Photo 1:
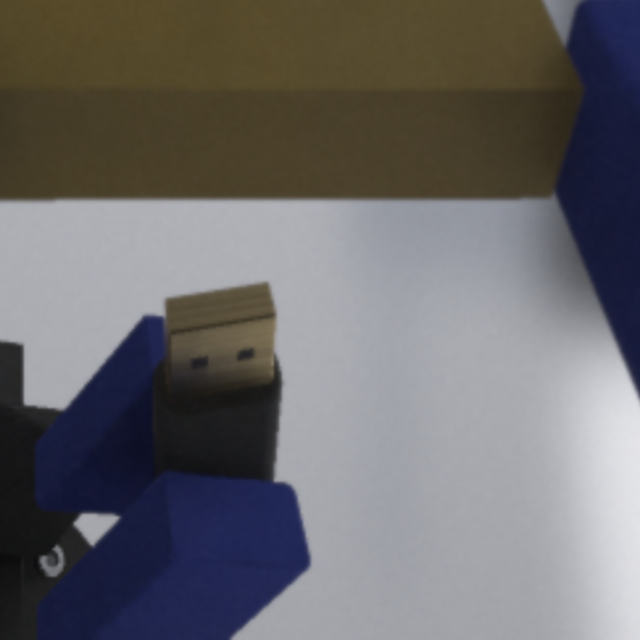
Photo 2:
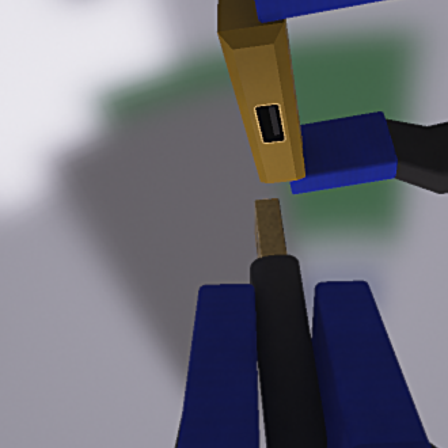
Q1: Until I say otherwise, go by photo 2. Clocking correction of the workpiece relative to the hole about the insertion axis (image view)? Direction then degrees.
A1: CCW 10 deg

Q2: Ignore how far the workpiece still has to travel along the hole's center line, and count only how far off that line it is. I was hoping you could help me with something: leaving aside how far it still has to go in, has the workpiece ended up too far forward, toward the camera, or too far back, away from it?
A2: forward

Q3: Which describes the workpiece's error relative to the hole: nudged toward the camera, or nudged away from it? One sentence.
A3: It's nudged toward the camera.

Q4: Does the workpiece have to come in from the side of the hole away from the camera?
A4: No

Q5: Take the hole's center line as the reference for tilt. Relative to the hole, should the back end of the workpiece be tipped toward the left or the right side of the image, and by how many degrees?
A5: Toward the left side, 4 degrees

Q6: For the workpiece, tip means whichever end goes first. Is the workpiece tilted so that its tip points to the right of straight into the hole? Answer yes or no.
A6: no

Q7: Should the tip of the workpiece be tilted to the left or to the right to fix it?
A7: The tip should be tilted to the right.

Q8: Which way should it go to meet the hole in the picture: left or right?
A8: Right
